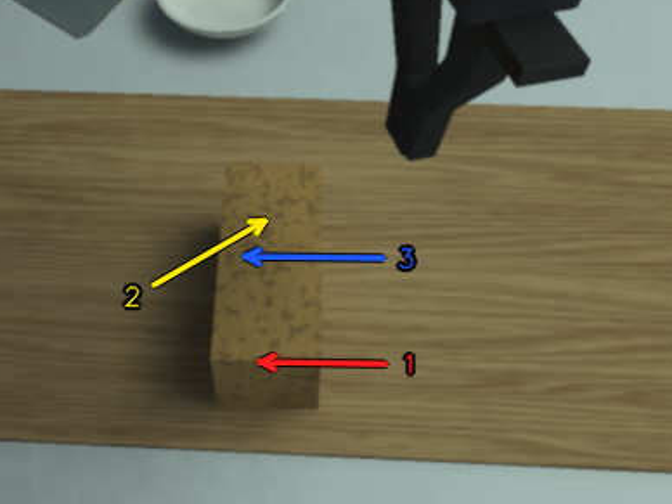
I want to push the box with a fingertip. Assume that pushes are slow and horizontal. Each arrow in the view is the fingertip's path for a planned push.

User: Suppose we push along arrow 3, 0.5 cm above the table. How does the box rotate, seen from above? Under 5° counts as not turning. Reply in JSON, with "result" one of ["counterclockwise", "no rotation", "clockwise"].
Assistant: {"result": "counterclockwise"}
